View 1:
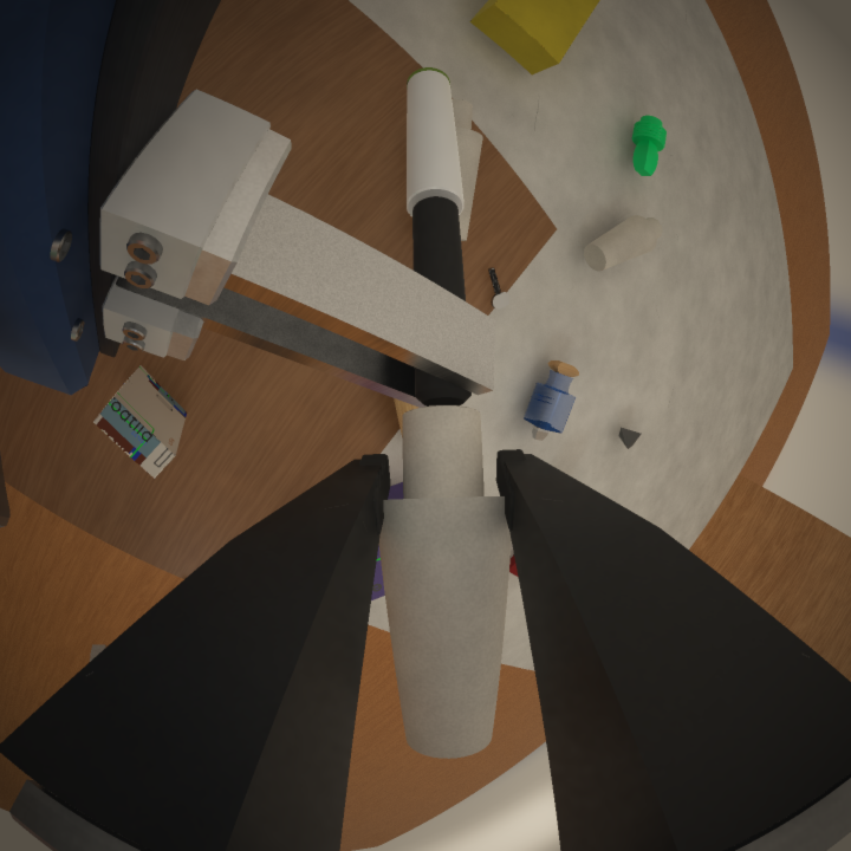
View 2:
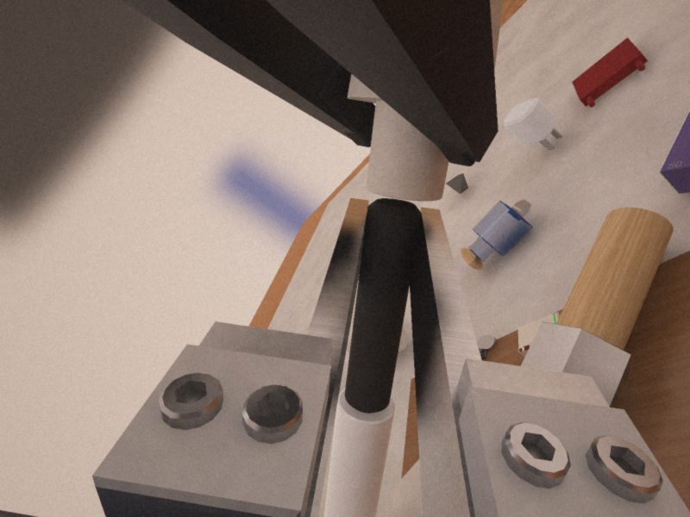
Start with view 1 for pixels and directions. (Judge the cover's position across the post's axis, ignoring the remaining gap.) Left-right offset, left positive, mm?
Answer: 0.8 mm
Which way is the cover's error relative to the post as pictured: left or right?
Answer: Left
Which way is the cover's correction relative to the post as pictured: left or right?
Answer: Right
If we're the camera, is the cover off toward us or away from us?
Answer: away from us
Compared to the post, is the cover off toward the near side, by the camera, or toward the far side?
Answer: Toward the far side, 1.8 mm.
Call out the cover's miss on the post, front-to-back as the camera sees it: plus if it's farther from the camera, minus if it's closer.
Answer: +1.8 mm
